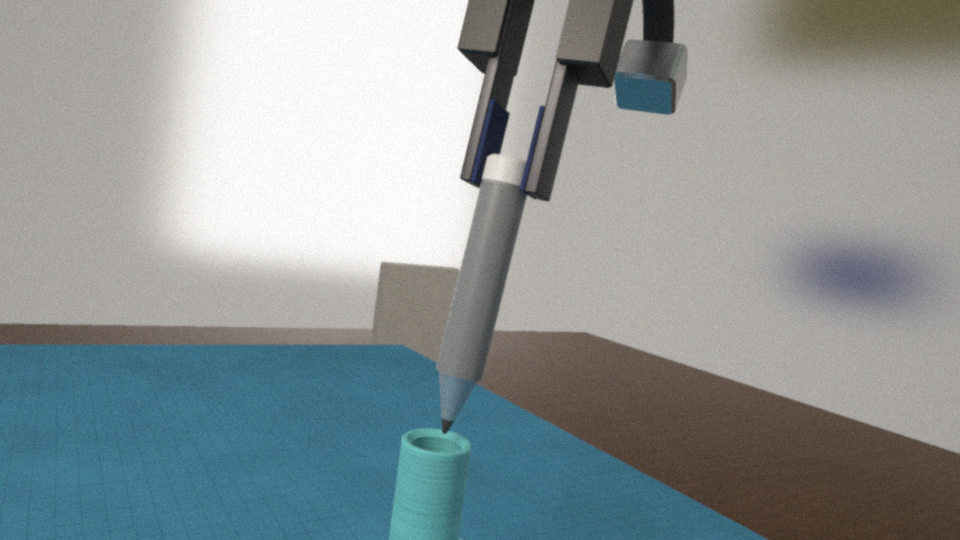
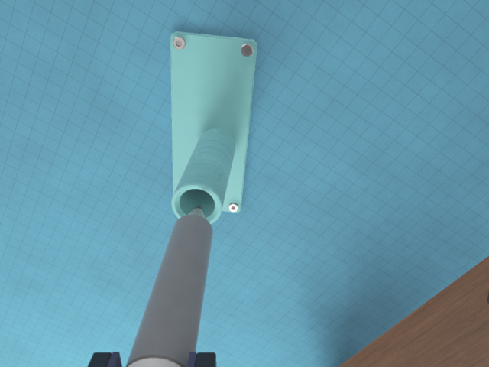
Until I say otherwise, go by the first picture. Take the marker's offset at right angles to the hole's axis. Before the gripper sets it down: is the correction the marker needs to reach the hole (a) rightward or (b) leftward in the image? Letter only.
b
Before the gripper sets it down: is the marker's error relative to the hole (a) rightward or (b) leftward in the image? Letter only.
a
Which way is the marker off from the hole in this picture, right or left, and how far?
Right, 2.3 mm
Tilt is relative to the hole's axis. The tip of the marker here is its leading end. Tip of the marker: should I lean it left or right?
Right.
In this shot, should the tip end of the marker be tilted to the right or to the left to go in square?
It should be tilted to the right.
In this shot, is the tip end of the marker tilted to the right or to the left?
It's tilted to the left.
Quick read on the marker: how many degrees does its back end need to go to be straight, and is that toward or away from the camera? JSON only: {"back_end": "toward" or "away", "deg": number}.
{"back_end": "toward", "deg": 3.3}
